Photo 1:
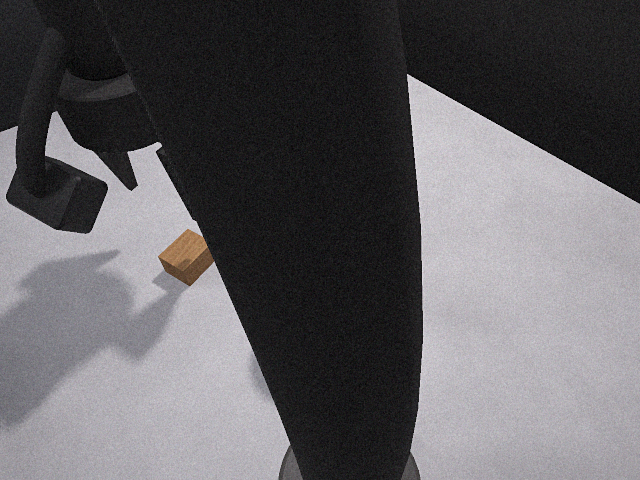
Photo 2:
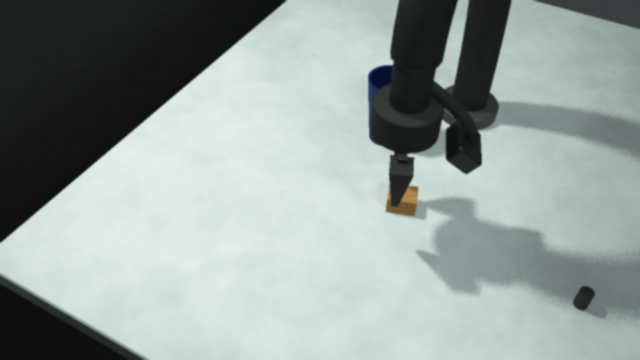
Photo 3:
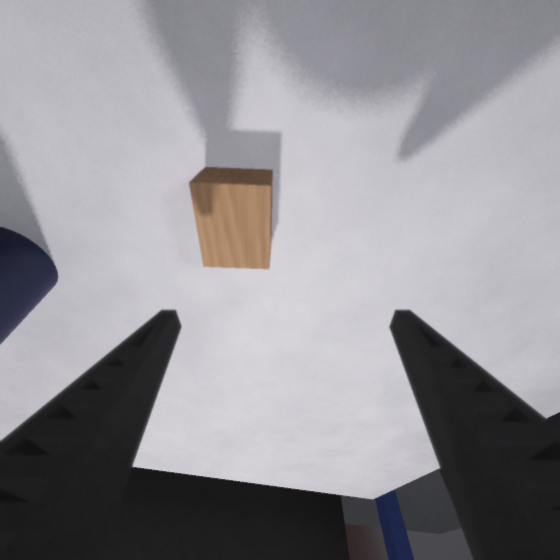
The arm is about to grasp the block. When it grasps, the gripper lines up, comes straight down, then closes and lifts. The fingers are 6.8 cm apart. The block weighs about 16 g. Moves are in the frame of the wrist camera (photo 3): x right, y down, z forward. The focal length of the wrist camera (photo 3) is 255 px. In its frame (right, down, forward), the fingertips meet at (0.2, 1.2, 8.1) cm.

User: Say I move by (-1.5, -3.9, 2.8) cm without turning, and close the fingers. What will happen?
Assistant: It's held firmly, and lifts cleanly.

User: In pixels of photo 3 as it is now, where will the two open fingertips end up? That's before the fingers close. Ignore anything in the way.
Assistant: (171, 217) and (328, 216)

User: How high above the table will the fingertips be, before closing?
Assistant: 1.6 cm
